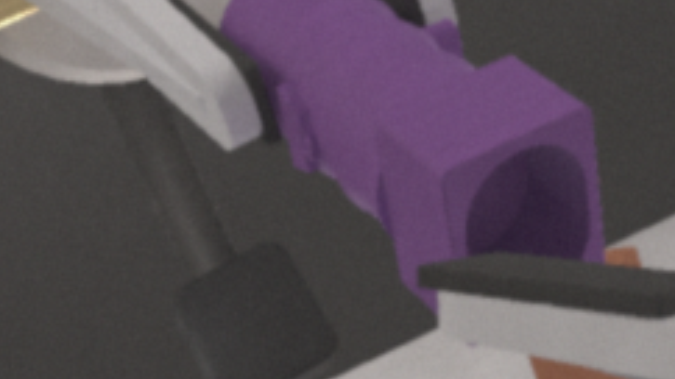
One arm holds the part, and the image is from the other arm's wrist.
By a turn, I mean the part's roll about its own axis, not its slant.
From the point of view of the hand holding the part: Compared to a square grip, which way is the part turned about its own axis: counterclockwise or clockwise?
counterclockwise
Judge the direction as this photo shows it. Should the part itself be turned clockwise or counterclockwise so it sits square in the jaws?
counterclockwise
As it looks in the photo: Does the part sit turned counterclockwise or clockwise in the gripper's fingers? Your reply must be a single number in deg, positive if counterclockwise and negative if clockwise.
-4
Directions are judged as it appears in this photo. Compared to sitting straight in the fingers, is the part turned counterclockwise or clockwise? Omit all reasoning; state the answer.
clockwise
